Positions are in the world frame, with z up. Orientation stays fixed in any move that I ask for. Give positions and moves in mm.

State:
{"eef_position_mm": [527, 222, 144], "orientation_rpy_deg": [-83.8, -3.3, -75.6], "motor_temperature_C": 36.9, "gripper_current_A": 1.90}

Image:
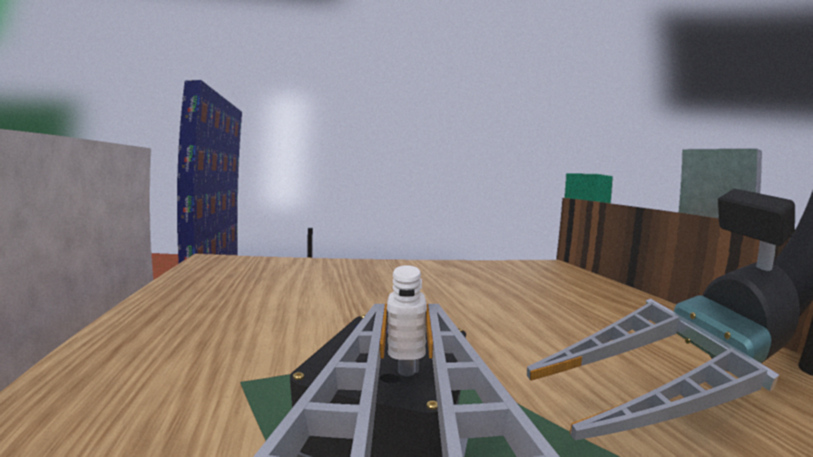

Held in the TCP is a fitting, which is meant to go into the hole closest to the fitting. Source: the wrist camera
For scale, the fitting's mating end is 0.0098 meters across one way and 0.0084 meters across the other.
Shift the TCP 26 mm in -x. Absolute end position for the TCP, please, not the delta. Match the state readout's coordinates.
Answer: [501, 222, 144]
